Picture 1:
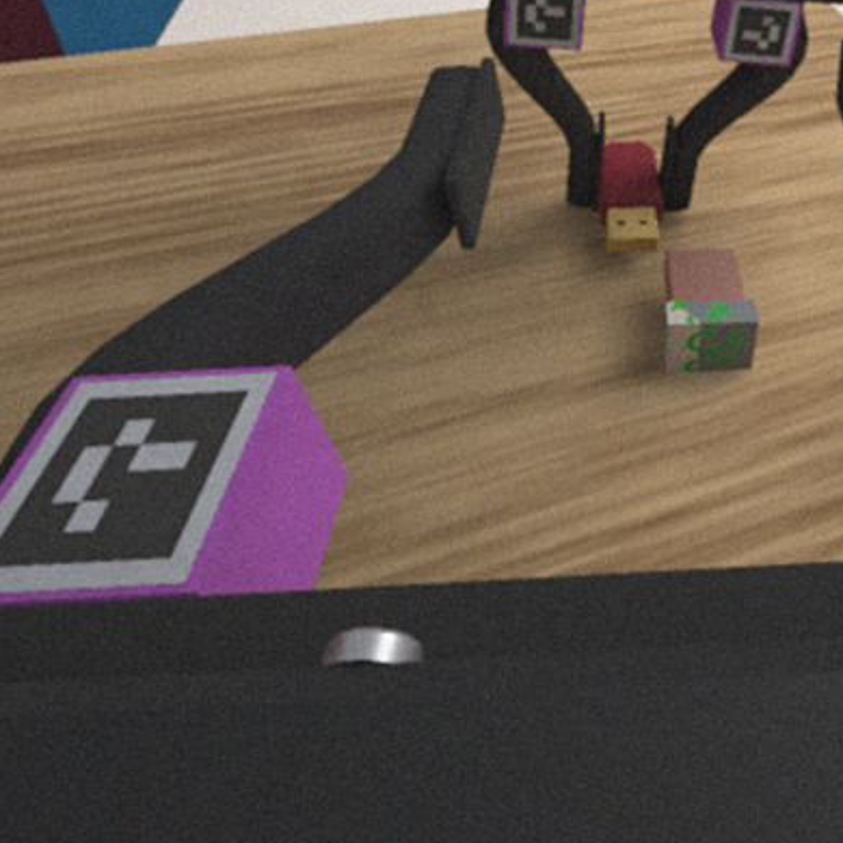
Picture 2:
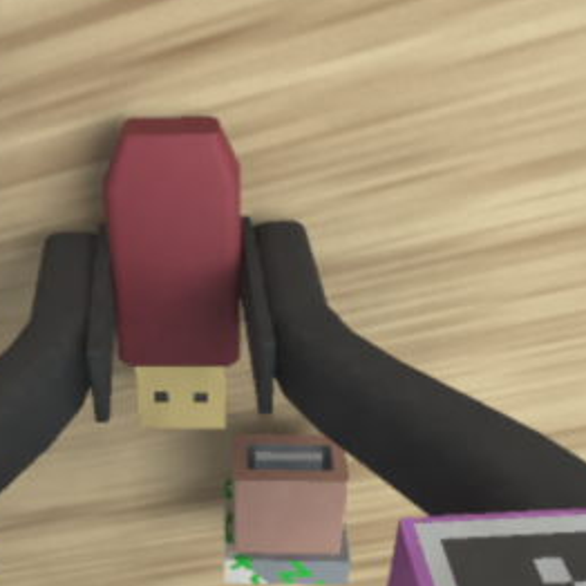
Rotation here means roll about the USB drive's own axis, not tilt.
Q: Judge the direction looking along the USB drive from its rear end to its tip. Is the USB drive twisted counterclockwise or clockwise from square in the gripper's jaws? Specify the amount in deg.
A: clockwise, 5°
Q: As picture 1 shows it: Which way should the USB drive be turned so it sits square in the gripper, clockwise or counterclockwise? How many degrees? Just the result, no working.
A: clockwise, 5°
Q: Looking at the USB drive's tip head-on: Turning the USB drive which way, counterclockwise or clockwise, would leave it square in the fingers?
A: clockwise
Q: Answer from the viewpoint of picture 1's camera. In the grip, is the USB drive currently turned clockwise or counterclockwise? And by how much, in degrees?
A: counterclockwise, 5°
